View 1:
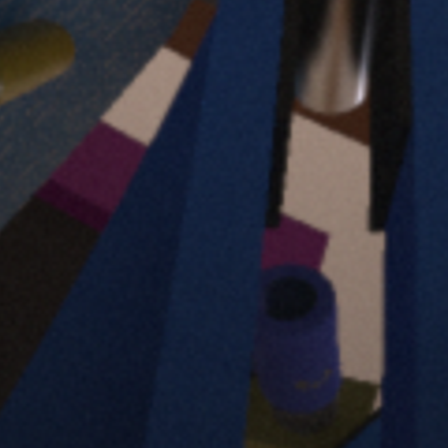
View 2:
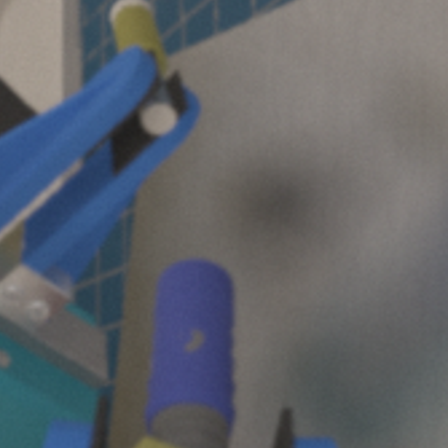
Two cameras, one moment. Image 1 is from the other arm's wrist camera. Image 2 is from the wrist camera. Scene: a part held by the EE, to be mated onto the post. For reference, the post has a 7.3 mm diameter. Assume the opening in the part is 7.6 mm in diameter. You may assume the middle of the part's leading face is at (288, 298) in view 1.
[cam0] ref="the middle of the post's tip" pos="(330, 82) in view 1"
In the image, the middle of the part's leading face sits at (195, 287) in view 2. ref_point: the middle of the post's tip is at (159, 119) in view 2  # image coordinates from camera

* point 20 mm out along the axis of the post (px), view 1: (318, 168)
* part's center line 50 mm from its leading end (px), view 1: (307, 425)
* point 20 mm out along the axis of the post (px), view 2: (170, 161)
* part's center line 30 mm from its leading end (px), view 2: (189, 423)
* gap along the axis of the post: 58 mm
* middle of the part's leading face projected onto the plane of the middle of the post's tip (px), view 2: (155, 132)
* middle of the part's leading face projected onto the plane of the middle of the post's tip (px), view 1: (310, 106)

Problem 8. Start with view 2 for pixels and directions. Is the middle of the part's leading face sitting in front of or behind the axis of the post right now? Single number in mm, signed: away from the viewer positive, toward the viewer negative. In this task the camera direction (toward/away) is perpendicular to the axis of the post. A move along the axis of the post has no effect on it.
+3

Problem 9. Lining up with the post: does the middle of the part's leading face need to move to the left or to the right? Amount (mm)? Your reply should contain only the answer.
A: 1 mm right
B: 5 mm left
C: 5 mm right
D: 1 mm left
A

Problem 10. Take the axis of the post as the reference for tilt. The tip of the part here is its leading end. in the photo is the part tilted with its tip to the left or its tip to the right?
right

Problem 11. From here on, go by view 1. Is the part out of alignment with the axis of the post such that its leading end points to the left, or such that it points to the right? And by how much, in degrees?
left, 6°

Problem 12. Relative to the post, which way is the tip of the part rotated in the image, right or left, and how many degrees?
Left, 6 degrees
